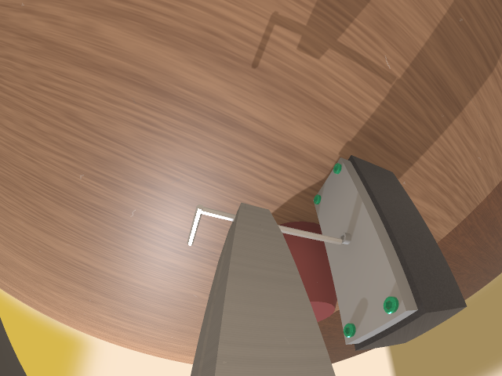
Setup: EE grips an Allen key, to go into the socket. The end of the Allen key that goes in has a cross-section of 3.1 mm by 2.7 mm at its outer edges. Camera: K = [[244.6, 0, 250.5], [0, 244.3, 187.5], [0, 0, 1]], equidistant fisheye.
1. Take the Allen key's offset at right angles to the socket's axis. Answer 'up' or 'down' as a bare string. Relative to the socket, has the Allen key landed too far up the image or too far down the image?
down
